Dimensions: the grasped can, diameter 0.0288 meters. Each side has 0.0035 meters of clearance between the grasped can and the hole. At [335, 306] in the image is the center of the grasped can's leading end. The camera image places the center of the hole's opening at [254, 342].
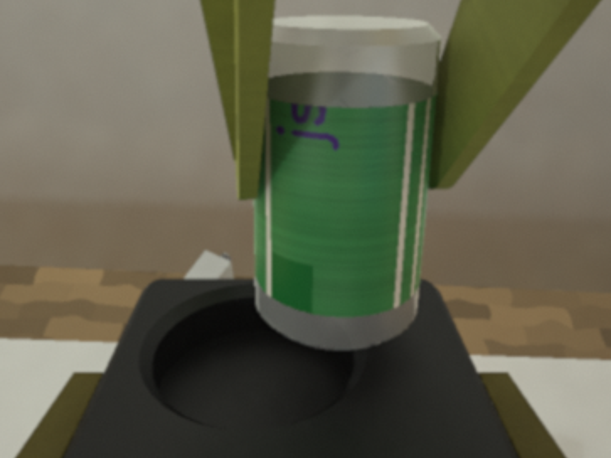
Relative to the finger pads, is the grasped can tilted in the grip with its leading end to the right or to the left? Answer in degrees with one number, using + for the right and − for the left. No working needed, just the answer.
0
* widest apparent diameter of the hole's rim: 203 px
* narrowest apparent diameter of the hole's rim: 130 px
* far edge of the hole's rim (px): [260, 288]
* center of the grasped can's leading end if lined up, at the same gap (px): [253, 317]
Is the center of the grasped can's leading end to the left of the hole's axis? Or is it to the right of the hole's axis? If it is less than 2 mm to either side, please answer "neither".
right
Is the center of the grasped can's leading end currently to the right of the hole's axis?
yes
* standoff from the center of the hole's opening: 5 mm
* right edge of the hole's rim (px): [354, 343]
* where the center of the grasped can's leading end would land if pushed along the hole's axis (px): [334, 330]
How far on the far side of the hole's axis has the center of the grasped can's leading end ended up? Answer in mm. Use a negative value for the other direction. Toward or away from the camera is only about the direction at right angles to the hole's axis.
4
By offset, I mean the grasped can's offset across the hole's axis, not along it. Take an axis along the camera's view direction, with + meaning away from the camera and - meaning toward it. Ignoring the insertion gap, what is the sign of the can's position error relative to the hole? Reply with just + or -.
+
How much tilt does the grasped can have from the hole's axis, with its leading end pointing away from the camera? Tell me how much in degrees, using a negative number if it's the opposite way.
0
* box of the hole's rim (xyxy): [151, 289, 355, 418]
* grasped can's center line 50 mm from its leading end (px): [345, 22]
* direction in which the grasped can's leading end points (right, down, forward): [-0.01, 0.95, 0.32]
